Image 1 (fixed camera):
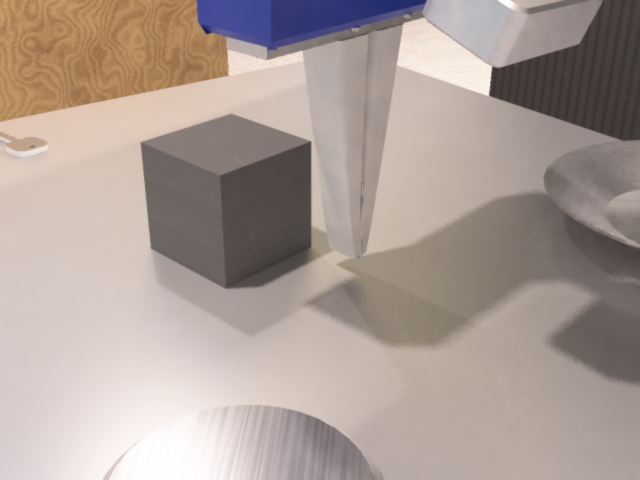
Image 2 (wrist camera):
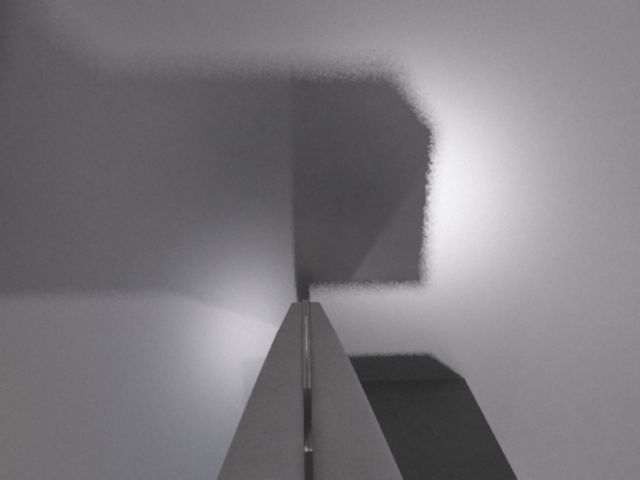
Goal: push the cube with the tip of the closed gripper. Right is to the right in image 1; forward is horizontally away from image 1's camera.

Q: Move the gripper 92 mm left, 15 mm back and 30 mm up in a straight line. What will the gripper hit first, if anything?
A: The cube
